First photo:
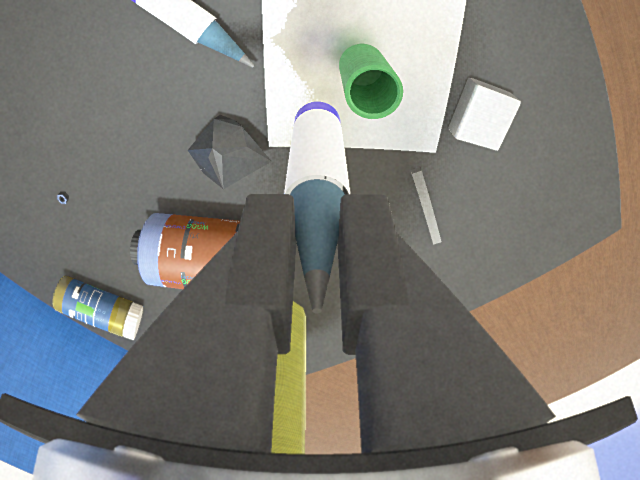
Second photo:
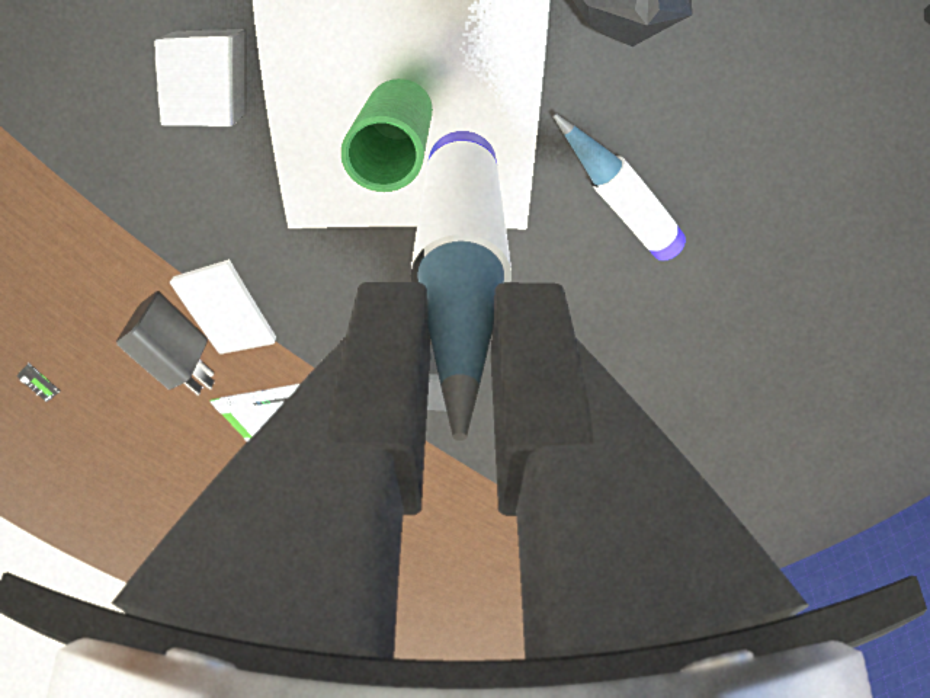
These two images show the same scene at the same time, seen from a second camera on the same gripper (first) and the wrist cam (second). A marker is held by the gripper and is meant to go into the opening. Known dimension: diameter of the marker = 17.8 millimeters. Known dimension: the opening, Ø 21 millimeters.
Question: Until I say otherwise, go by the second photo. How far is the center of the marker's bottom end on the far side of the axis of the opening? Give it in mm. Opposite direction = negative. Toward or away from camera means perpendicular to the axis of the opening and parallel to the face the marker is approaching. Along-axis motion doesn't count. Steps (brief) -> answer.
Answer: The second photo: leading end at (462, 160), opening at (381, 155)
The first photo: leading end at (317, 121), opening at (374, 92)
Let g be the gap along the axis, d the offset away from the second photo's camera, and s the offset to the right in the second photo
s ≈ 22.6 mm
In the second photo it looks -6.0 mm out along the axis: 0.41 g + 0.9 d - 0.16 s = -6.0
In the first photo it looks 1.8 mm out along the axis: 0.36 g - 0.72 d - 0.59 s = 1.8
Solving: g = 19.2 mm, d = -11.4 mm
So: -11.4
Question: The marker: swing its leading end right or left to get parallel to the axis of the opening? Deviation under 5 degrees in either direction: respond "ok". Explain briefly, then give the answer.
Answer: Leading end at (462, 160)
50 mm back along its center line: (461, 271)
If it were straight, that would be at (461, 271)
The difference has a component of 0.0 px right
At about 5.54 px/mm, that's 0.0 / 5.54 = 0.0 mm
Its rear end leans asin(0.0 / 50) = 0° that way
So: ok
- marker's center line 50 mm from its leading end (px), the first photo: (317, 199)
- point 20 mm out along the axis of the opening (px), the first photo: (381, 110)
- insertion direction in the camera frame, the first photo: [-0.01, -0.70, 0.71]
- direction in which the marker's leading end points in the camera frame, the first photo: [-0.01, -0.70, 0.71]
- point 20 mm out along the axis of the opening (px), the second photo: (371, 184)
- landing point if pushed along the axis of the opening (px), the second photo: (462, 135)
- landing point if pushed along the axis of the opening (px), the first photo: (317, 104)
